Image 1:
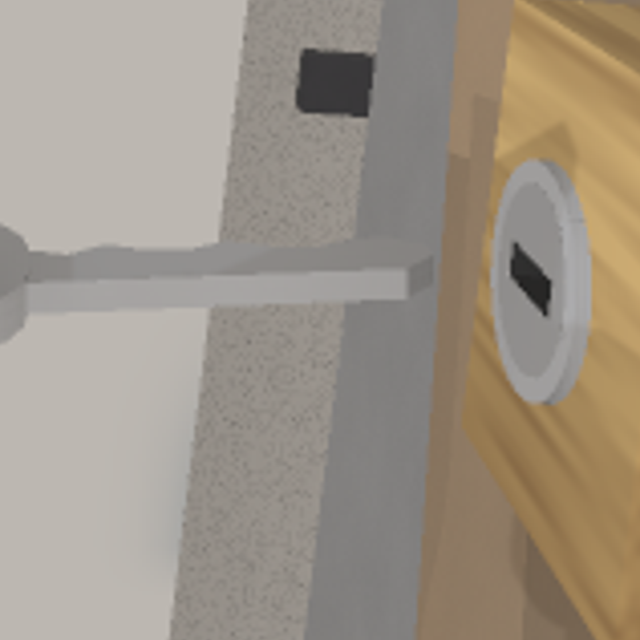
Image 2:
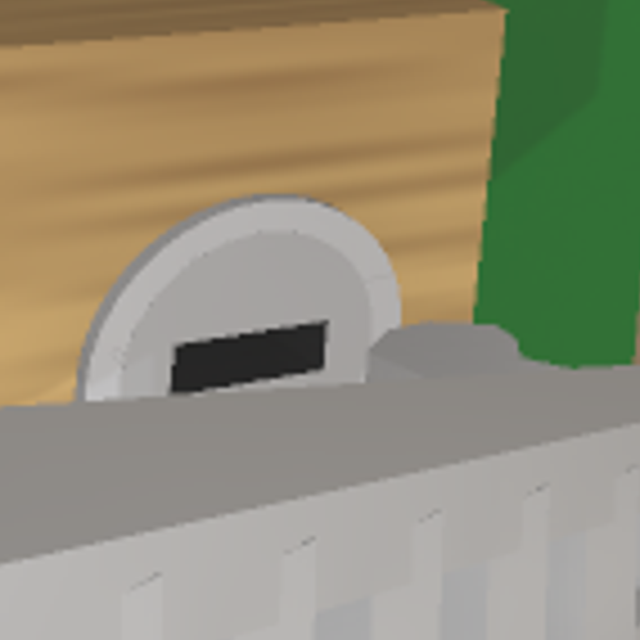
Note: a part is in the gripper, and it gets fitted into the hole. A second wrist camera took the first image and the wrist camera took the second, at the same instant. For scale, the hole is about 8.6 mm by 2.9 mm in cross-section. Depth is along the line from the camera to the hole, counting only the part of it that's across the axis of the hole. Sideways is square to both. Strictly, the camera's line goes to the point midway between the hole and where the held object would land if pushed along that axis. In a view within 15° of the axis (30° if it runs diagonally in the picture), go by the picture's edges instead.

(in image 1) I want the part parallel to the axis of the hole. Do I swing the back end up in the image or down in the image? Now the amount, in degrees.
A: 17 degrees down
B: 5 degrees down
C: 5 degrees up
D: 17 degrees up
C

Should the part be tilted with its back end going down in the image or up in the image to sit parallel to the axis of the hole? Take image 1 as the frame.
up

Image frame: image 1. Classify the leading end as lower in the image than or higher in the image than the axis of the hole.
higher

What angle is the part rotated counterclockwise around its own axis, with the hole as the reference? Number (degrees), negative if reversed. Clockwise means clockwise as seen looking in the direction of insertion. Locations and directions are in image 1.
2

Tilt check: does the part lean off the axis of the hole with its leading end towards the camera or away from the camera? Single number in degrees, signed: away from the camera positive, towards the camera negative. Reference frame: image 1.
-2

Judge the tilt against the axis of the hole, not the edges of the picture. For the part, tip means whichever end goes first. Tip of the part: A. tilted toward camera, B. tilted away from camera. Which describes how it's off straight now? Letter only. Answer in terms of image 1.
A

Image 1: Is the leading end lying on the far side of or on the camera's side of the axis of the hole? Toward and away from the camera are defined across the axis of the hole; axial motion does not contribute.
far side

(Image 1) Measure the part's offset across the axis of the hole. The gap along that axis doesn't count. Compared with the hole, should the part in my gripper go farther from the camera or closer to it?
It should go closer to the camera.

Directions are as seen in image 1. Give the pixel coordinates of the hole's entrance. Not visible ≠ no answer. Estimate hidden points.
(530, 278)

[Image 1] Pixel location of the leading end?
(429, 264)

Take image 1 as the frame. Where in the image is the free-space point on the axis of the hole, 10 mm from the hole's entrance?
(405, 271)

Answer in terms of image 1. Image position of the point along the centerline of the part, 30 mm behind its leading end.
(51, 278)

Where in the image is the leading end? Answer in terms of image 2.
(409, 346)

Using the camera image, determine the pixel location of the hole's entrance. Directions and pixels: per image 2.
(250, 357)

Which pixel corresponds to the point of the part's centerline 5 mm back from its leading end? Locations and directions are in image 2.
(454, 366)

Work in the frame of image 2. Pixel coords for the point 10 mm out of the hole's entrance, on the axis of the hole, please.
(332, 417)

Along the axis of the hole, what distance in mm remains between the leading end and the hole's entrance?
6.1 mm

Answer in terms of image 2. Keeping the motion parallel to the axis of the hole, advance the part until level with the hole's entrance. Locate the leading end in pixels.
(358, 312)

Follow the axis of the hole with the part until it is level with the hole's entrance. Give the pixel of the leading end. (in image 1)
(501, 268)

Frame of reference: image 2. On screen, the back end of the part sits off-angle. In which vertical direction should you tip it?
Down

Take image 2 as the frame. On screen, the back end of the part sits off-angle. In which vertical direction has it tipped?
Up
